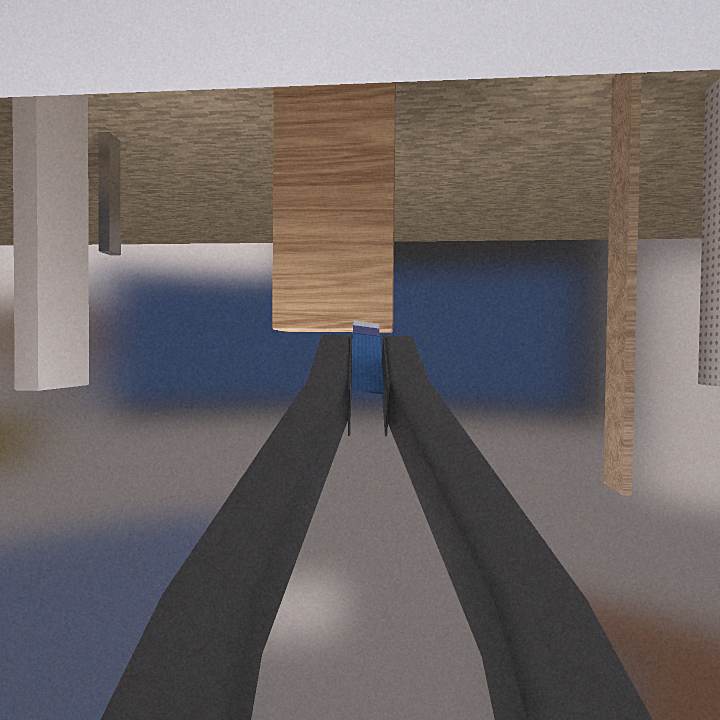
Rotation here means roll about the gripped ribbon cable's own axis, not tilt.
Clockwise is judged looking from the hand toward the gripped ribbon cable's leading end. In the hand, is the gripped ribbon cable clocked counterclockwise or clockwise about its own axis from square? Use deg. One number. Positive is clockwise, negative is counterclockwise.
7
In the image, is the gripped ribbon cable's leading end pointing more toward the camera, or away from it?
Away
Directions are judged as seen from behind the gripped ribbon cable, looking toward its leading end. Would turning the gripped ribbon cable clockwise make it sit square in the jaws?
No
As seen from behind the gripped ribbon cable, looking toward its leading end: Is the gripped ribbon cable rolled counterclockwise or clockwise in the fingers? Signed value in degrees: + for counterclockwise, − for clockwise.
-7
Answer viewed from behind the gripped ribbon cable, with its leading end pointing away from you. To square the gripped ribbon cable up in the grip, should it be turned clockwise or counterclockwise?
Counterclockwise
